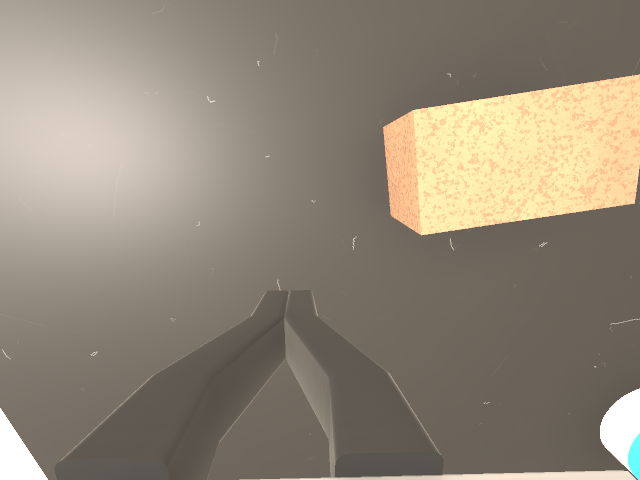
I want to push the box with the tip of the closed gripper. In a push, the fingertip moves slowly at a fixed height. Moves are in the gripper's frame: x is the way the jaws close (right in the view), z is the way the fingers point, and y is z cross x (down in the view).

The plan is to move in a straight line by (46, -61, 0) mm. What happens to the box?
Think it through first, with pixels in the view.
The push goes from (289, 311) to (422, 144).
In the view, it goes mostly up.
The center of mass is at (492, 160). Projected to the push's height, it's at (507, 159).
The push's line passes left of the center of mass.
Pushing up, left of the center of mass, turns it clockwise.
Answer: It slides, and turns clockwise by about 15° (seen from above).

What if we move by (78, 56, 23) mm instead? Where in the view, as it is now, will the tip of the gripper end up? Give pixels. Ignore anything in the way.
(448, 385)

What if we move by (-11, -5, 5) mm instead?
(262, 292)
